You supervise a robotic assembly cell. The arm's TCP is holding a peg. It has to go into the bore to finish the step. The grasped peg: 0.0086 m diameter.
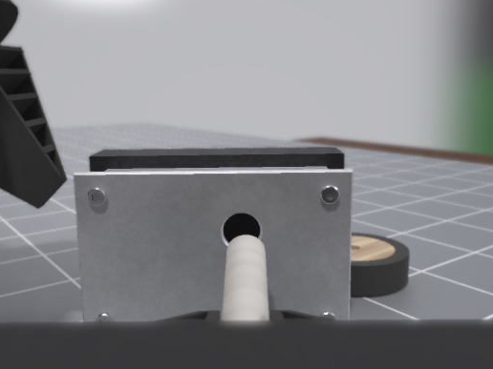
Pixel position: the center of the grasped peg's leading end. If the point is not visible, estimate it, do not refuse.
(245, 250)
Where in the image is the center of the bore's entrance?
(241, 231)
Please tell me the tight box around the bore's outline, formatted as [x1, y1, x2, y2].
[222, 213, 260, 249]
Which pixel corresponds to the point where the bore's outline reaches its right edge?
(260, 231)
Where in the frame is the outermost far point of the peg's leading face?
(246, 264)
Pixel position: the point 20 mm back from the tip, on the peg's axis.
(245, 305)
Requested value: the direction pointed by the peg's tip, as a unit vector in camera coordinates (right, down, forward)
[0.02, -0.39, 0.92]
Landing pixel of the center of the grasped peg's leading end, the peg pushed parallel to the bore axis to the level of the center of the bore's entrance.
(245, 240)
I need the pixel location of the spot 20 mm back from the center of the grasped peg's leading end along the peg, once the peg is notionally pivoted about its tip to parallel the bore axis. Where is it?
(246, 284)
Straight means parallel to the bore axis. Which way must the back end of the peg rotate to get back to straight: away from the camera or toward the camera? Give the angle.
Toward the camera, 12.6°
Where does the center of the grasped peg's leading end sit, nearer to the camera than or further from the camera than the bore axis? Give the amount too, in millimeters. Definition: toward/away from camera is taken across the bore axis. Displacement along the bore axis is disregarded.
Further, 2.1 mm
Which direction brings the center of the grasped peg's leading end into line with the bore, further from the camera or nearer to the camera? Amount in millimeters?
Nearer, 2.1 mm
